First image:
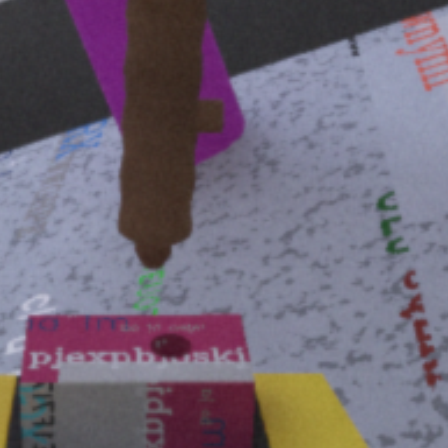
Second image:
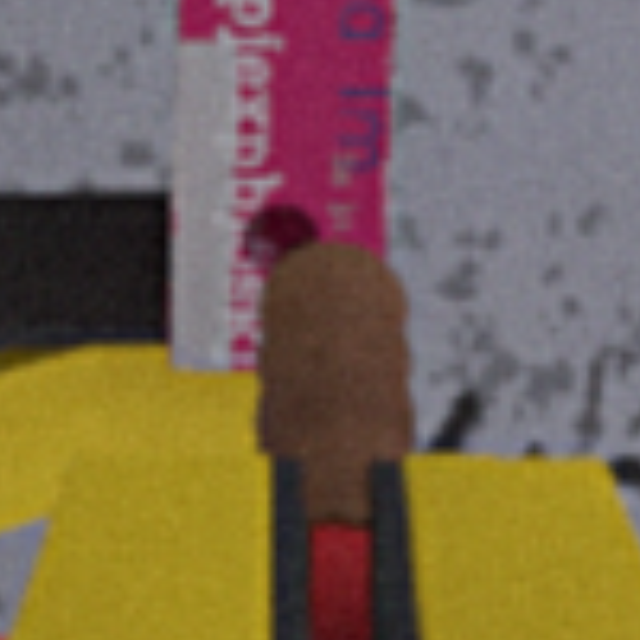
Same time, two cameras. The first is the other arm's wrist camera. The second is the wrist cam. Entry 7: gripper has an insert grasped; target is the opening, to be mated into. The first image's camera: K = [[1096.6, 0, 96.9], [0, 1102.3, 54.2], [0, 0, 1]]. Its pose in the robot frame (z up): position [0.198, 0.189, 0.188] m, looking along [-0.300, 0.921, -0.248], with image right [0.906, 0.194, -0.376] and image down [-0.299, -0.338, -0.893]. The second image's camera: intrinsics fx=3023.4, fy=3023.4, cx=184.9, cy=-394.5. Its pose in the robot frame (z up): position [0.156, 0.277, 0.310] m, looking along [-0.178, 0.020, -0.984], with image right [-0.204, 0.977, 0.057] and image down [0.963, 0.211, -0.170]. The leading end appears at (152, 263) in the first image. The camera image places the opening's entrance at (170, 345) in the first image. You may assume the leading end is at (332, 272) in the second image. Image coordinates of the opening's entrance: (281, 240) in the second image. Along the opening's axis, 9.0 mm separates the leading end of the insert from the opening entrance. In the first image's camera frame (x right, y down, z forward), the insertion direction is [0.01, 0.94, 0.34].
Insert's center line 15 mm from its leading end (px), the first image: (159, 141)
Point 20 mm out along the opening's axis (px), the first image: (173, 185)
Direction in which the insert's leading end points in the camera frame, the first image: [-0.03, 0.93, 0.35]
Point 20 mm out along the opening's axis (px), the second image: (284, 392)
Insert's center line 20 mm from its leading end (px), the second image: (335, 452)
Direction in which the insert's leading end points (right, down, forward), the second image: [0.04, -0.24, 0.97]
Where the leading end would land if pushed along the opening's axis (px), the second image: (328, 209)
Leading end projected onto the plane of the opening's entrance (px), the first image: (151, 331)
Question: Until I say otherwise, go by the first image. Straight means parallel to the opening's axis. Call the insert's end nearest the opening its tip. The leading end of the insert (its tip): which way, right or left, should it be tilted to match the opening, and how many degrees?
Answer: Right, 2°
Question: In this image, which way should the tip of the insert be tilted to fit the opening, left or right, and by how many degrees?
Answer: Right, 2 degrees
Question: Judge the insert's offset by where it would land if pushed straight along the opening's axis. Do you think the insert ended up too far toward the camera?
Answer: No
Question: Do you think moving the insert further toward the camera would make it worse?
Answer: No
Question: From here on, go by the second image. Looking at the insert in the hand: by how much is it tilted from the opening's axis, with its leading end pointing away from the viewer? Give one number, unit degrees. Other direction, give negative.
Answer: -2
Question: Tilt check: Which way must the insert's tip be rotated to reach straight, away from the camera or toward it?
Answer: The tip must be rotated 2° away from the camera.
